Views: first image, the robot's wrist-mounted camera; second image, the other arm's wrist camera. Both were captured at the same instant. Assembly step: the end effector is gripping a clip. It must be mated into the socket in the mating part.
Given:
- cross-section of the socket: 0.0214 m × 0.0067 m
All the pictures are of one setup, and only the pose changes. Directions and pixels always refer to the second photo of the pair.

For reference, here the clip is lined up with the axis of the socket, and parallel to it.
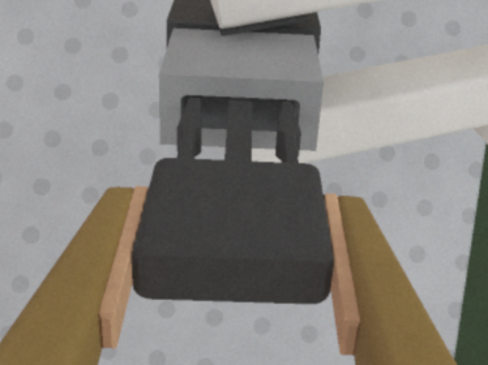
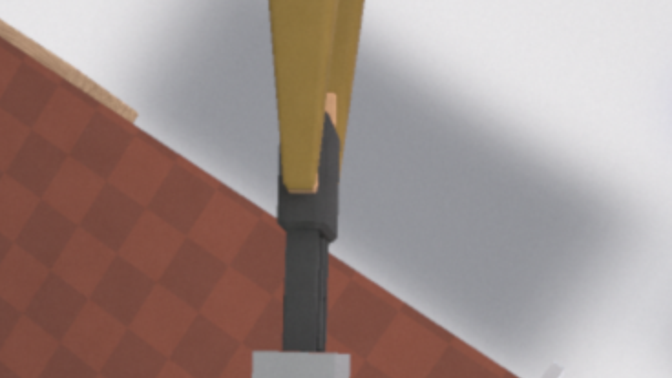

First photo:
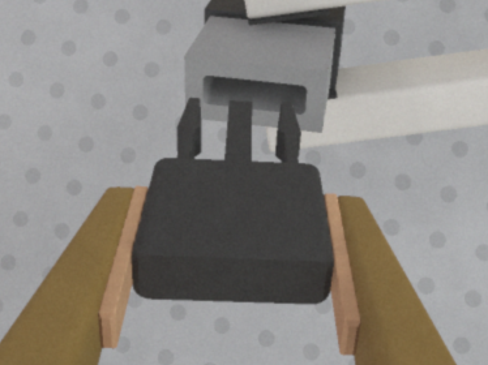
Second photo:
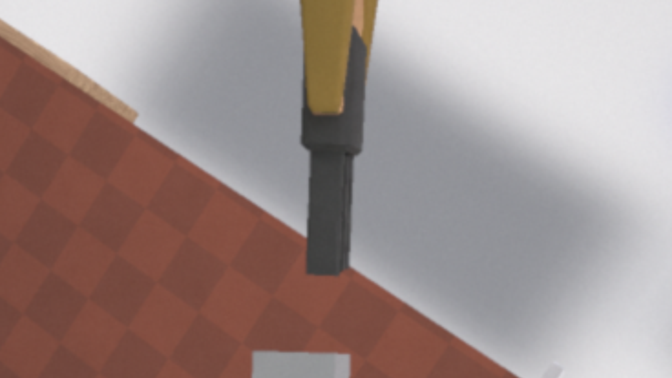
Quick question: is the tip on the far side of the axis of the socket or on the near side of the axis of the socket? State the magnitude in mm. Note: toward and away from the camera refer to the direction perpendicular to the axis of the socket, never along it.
near side, 0.4 mm

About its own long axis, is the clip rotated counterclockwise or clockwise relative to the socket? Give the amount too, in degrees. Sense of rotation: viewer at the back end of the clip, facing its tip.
clockwise, 1°

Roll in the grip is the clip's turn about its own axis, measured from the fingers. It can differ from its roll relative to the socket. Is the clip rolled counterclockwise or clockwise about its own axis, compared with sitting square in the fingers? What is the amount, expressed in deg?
0°

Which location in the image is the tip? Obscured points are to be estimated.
x=328, y=271

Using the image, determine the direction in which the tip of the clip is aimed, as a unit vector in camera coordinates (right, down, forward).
[-0.03, 0.99, 0.15]

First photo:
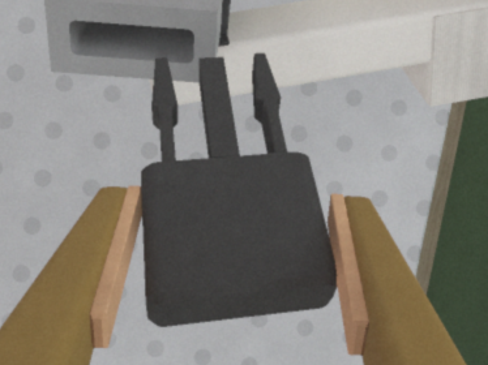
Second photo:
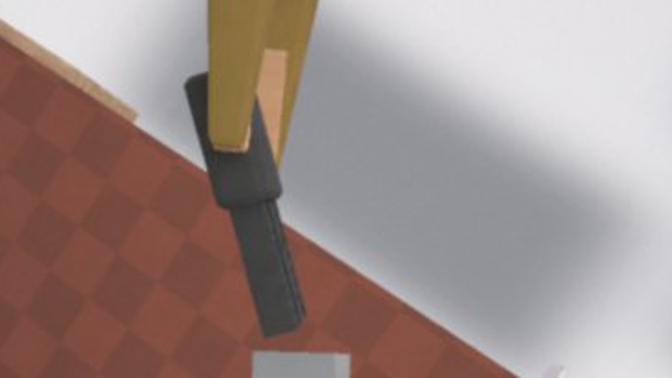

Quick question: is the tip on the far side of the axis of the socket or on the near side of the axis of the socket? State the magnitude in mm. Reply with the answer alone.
near side, 13.6 mm

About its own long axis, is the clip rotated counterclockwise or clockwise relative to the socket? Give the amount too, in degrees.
counterclockwise, 2°

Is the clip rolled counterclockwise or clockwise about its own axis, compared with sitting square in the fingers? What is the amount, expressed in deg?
clockwise, 1°

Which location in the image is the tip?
x=286, y=326

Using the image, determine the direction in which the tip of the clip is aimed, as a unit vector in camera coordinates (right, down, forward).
[0.26, 0.96, 0.10]

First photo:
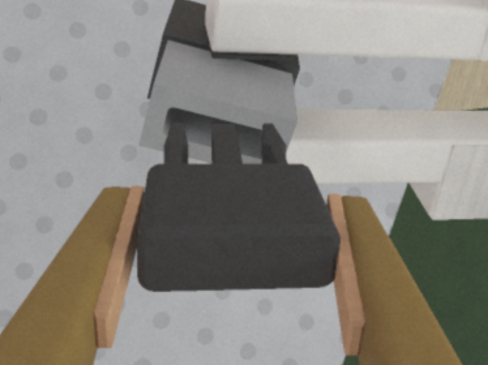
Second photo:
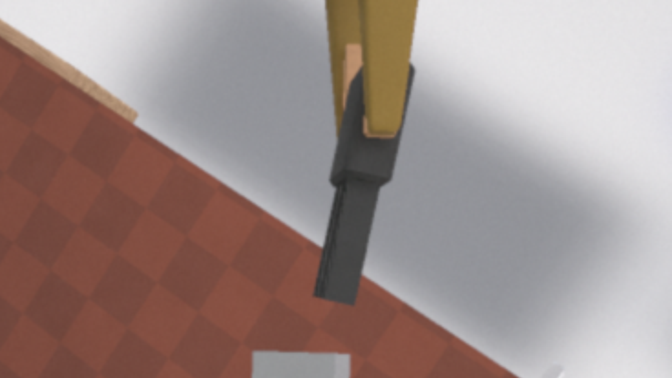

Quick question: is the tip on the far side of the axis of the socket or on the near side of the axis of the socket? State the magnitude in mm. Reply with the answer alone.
near side, 0.8 mm

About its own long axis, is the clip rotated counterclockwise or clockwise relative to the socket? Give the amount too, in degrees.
counterclockwise, 13°

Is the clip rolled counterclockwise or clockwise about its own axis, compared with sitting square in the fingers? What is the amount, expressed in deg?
0°

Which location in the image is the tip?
x=332, y=301

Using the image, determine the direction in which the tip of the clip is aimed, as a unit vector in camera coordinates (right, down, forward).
[-0.21, 0.98, 0.06]

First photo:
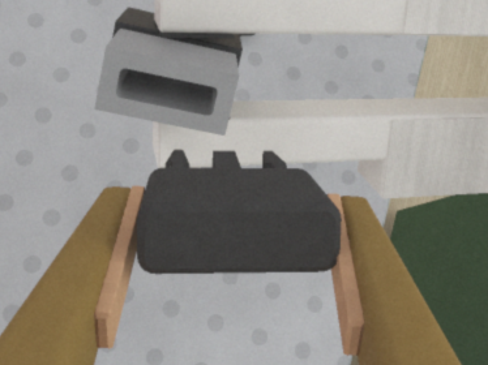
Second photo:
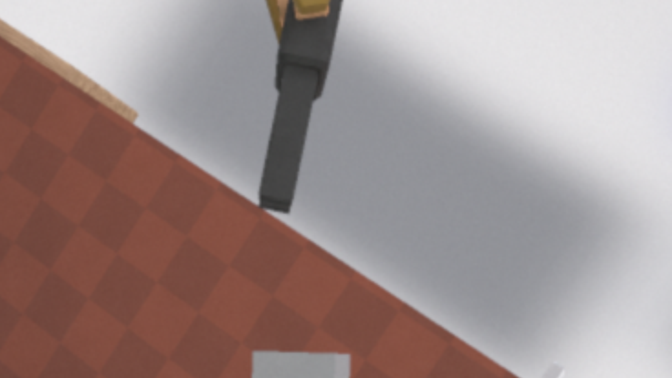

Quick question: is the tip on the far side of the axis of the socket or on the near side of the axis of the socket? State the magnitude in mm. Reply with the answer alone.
near side, 12.2 mm

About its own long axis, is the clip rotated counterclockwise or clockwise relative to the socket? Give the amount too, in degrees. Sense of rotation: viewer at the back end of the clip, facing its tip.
counterclockwise, 11°

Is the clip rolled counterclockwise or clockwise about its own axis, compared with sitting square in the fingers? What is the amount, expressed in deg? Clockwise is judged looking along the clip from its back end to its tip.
counterclockwise, 1°

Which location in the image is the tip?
x=274, y=204

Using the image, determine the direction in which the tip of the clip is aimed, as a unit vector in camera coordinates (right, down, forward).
[-0.20, 0.98, 0.00]
